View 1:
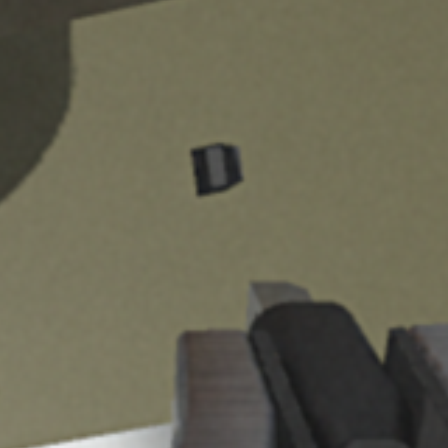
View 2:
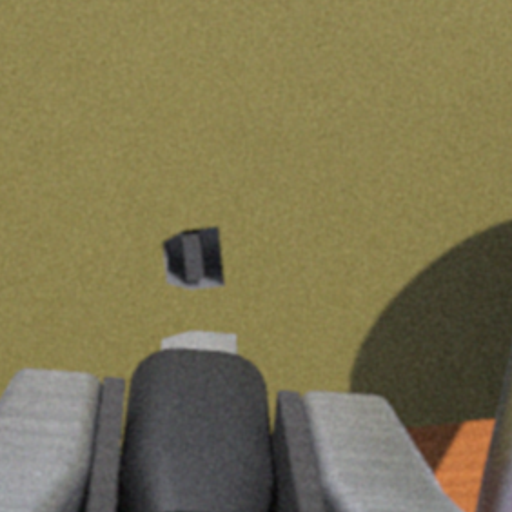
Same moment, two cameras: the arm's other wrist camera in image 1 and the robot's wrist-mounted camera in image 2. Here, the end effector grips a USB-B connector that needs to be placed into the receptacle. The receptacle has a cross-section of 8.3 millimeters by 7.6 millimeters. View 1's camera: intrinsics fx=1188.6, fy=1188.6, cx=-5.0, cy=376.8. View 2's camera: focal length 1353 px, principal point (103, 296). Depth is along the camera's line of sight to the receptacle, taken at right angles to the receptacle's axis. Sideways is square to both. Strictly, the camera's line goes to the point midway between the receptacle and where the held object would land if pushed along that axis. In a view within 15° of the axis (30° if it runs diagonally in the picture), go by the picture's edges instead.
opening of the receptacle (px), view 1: (217, 168)
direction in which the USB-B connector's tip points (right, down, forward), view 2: [0.07, -0.35, 0.93]
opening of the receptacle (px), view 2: (193, 259)
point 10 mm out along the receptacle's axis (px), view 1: (228, 192)
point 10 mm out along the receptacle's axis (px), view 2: (194, 284)
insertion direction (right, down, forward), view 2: [0.05, -0.34, 0.94]
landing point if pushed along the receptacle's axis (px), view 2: (190, 241)

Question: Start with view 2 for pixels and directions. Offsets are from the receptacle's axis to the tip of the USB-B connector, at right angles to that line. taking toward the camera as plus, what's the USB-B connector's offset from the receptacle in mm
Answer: +2.5 mm

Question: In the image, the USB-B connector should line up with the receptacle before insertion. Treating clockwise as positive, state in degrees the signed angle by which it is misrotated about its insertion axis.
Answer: +11°

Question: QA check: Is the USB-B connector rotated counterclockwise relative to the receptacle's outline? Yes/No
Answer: No
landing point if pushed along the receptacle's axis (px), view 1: (219, 183)
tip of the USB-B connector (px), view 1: (275, 308)
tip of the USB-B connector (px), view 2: (196, 366)
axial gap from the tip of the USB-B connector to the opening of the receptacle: 42.9 mm

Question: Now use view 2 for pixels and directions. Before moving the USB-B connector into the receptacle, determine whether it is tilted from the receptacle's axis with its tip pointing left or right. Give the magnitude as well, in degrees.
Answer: right, 1°

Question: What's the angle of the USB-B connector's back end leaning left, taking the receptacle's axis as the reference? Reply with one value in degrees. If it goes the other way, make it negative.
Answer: +1
